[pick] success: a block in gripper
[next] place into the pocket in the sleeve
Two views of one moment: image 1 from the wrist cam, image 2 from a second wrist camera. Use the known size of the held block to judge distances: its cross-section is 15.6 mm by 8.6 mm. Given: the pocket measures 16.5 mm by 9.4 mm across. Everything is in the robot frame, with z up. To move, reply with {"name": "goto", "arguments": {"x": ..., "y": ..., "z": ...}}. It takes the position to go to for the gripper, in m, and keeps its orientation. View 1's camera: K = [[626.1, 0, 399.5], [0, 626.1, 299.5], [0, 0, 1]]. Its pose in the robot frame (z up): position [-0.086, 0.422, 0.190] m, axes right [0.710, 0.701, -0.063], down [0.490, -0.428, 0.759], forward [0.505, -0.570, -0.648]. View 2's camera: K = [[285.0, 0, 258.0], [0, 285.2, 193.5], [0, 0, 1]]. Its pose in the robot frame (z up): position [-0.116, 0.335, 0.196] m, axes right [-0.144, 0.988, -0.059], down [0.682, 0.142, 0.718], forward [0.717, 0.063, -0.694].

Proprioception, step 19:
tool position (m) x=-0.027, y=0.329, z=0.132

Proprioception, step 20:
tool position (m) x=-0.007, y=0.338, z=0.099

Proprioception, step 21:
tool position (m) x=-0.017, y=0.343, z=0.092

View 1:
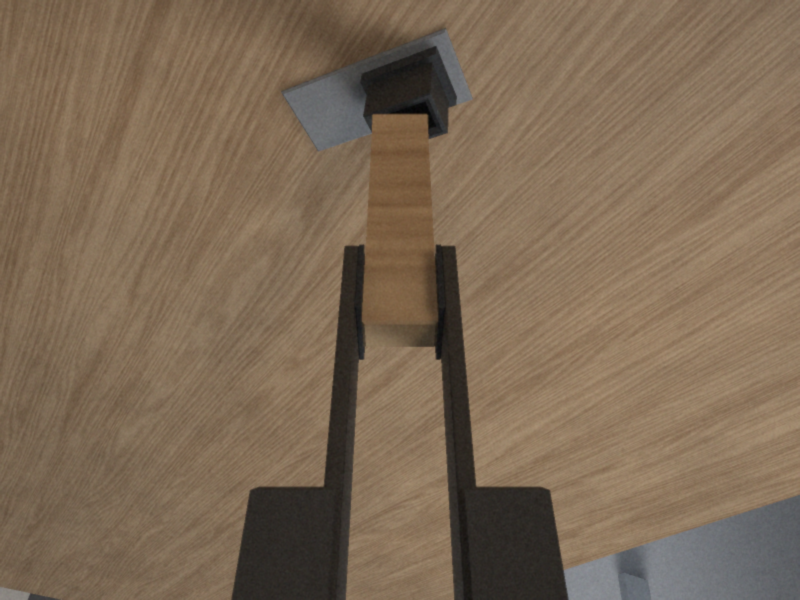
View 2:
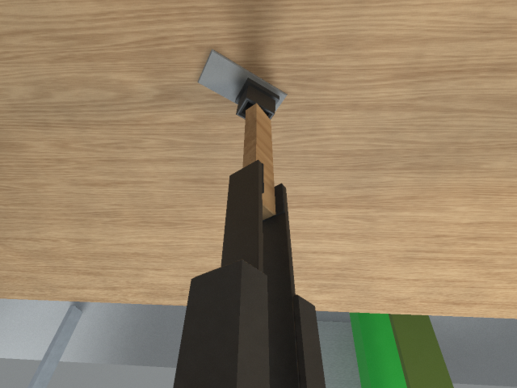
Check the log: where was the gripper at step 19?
x=-0.027, y=0.329, z=0.132
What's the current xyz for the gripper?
x=-0.017, y=0.343, z=0.092
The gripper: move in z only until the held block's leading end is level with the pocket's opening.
{"name": "goto", "arguments": {"x": -0.017, "y": 0.343, "z": 0.085}}
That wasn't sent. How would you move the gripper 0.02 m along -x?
{"name": "goto", "arguments": {"x": -0.037, "y": 0.343, "z": 0.092}}
